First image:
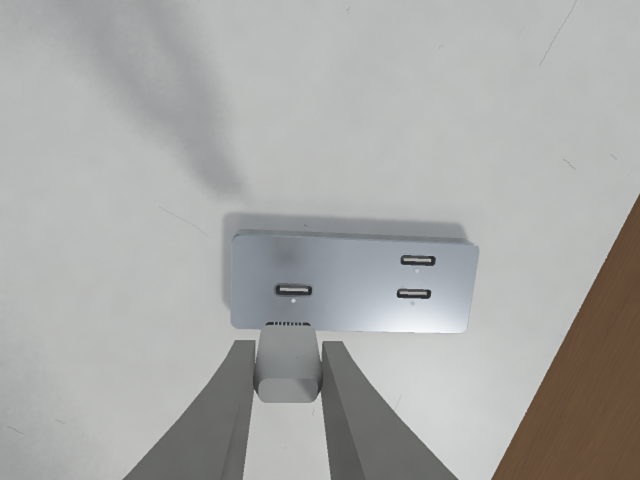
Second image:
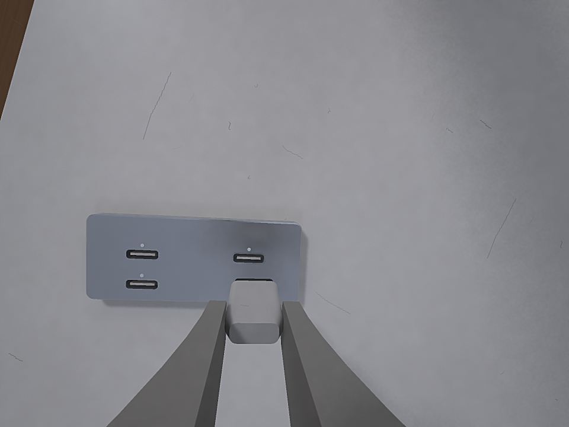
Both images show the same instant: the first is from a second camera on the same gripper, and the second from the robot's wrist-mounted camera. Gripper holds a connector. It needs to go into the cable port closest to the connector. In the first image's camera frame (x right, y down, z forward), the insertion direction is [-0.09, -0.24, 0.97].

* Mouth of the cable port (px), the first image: (293,290)
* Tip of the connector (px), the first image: (288,327)
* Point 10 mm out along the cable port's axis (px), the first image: (294,297)
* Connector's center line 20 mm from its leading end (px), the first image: (288,349)
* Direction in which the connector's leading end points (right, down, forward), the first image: [-0.08, -0.17, 0.98]
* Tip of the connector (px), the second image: (254,283)
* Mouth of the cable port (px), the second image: (248,258)
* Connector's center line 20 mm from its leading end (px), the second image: (254,300)
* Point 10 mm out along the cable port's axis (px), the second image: (248,262)
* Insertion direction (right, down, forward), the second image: [-0.07, -0.09, 0.99]
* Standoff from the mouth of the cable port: 45.2 mm
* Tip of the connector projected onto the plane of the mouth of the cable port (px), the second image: (254,261)
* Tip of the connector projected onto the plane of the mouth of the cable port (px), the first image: (286,286)

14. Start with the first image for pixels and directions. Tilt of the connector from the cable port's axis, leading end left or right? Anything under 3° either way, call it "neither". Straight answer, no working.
neither

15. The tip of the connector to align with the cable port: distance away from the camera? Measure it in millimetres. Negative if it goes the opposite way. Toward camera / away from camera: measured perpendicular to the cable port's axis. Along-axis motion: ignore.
2.2

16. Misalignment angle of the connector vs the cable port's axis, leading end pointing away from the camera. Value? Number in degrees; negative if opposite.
4.5

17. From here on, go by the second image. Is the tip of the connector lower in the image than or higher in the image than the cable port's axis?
Lower
